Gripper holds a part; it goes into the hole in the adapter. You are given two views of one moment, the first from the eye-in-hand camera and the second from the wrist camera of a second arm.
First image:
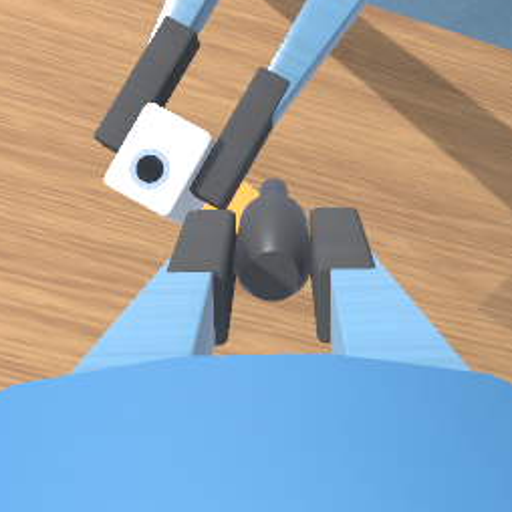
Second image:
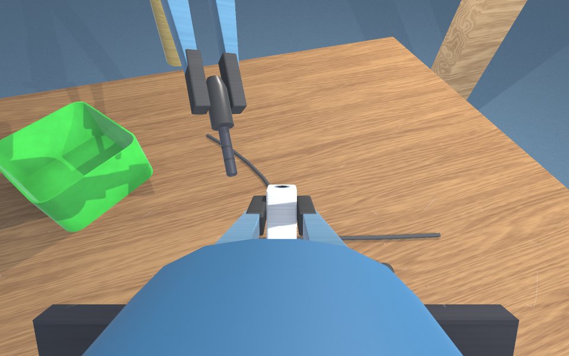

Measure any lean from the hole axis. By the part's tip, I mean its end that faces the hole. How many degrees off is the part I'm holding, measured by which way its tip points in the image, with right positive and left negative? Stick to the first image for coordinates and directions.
-3.1°
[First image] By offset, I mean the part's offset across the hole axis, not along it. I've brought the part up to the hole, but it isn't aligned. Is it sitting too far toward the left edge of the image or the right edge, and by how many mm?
The right edge, 29.4 mm
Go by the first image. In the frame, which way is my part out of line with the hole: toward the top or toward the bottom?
bottom
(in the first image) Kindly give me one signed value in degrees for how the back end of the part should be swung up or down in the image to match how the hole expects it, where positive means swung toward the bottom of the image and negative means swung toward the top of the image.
-19.6°
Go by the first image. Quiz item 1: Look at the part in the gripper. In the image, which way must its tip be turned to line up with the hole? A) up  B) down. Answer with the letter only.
B
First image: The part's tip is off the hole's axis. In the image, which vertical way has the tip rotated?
Up
